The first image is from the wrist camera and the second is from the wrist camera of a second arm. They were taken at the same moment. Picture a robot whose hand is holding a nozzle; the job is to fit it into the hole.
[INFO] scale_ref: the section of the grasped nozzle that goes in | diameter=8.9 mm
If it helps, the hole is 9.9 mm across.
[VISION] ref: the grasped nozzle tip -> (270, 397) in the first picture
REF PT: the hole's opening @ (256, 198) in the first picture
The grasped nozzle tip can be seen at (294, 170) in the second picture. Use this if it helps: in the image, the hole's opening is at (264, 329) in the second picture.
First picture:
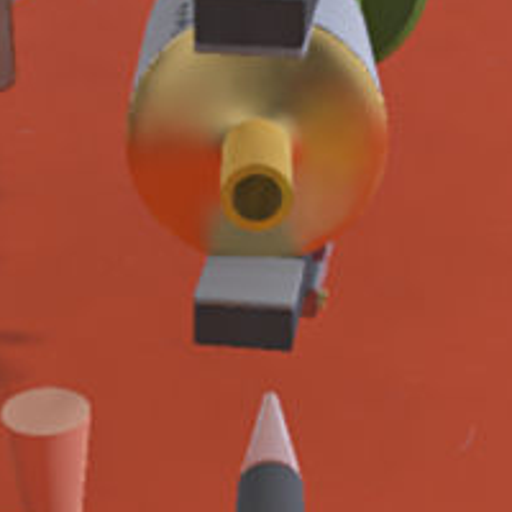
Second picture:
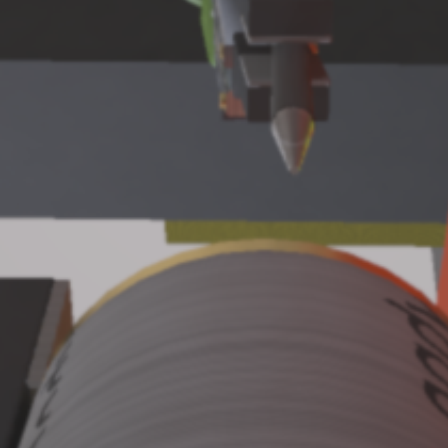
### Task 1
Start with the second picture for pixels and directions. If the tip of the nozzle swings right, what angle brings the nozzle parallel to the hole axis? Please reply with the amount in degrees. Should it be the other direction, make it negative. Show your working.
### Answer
Tip at (294, 170)
50 mm back along its center line: (291, 86)
If it were straight, that would be at (289, 89)
The difference has a component of 2.4 px right
At about 4.27 px/mm, that's 2.4 / 4.27 = 0.6 mm
Its back end leans asin(0.6 / 50) = 1° that way, so its tip points left
Final answer: +1
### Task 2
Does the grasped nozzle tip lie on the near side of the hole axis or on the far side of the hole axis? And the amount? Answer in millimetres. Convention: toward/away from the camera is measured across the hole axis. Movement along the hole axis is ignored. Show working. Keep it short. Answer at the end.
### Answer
The second picture: tip at (294, 170), hole at (264, 329)
The first picture: tip at (270, 397), hole at (256, 198)
Let g be the gap along the axis, d the offset away from the second picture's camera, and s the offset to the right in the second picture
s ≈ 5.7 mm
In the second picture it looks 30.2 mm out along the axis: 0.49 g - 0.87 d + 0.03 s = 30.2
In the first picture it looks 1.8 mm across the axis (right is positive): 1.0 d - 0.06 s = 1.8
Solving: g = 65.1 mm, d = 2.1 mm
Final answer: Far side, 2.1 mm
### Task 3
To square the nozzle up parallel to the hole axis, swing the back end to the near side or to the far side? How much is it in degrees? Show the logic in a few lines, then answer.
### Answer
Tip at (294, 170)
50 mm back along its center line: (291, 86)
If it were straight, that would be at (289, 89)
The difference has a component of 2.9 px to the near side
At about 4.06 px/mm, that's 2.9 / 4.06 = 0.7 mm
Its back end leans asin(0.7 / 50) = 1° that way, so its tip points to the far side
Final answer: Far side, 1°
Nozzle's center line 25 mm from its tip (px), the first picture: (270, 490)
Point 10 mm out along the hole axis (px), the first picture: (257, 219)
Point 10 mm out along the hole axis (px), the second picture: (264, 295)
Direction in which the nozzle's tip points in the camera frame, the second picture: [-0.01, 0.31, -0.95]
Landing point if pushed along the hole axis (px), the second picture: (305, 342)
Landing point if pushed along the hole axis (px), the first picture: (266, 226)
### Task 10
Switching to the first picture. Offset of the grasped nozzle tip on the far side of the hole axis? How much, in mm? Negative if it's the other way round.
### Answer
+5.9
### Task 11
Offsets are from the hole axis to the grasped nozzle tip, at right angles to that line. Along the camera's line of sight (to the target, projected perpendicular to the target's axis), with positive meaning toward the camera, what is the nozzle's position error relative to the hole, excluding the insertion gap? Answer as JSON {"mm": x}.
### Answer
{"mm": -5.9}
